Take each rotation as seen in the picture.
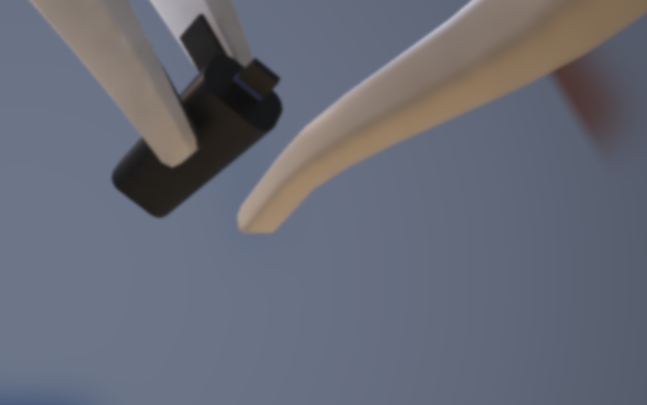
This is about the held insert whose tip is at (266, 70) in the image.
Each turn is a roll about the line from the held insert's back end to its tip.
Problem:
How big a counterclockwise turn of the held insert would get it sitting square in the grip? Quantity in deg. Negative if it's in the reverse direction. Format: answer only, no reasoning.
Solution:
-30
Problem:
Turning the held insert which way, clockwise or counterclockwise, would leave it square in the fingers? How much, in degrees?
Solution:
Clockwise, 30°
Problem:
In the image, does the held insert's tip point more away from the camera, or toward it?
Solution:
Toward
